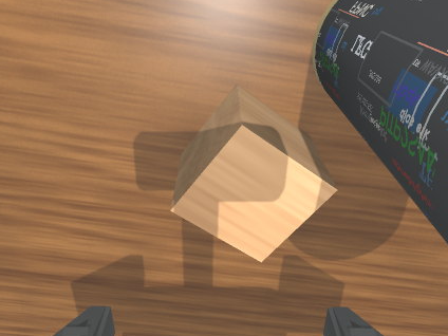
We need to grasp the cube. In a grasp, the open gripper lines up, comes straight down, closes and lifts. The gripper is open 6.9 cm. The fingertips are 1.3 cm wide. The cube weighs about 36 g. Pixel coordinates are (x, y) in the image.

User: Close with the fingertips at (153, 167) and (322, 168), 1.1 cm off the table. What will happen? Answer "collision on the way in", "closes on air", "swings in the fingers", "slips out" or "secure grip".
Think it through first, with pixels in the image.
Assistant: Way in: clear.
The fingers overlap it by 2.8 cm from their tips.
Width at the pads: 5.3 cm
Once gripped, the pads press on it about 5° from head-on.
Weight: about 36 g
Center of mass: (248, 168), 0.5 cm horizontally from the middle of where it's gripped
The pads can hold that.
Answer: secure grip
